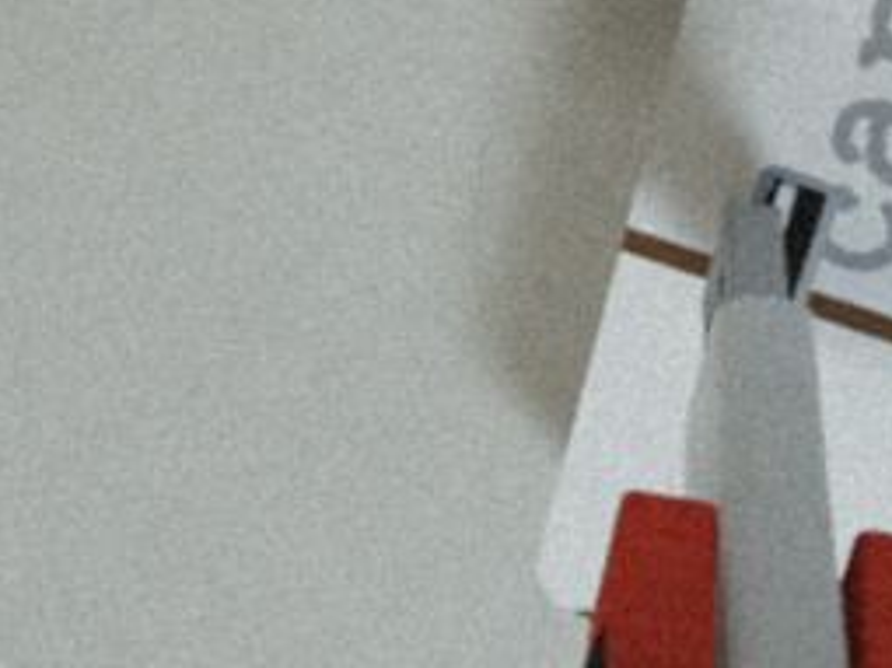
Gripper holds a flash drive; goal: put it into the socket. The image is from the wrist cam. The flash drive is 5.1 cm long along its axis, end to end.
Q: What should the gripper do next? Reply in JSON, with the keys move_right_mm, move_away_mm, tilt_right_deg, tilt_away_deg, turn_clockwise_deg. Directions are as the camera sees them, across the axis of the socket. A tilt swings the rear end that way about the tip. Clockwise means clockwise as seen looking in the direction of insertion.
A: {"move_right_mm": 3.0, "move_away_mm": -0.9, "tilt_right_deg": -16, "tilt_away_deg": -5, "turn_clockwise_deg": 2}
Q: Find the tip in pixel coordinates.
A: (740, 253)
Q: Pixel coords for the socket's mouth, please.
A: (782, 240)
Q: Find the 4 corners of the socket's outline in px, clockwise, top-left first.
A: (773, 174), (828, 193), (792, 303), (738, 285)
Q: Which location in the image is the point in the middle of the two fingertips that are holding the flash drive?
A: (768, 582)
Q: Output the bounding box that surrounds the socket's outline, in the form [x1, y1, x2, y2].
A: [738, 174, 828, 303]
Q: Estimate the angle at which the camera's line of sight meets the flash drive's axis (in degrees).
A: 48 degrees
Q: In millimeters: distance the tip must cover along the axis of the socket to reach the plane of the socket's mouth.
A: 2.3 mm
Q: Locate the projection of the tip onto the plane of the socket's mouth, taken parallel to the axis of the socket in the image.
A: (746, 236)
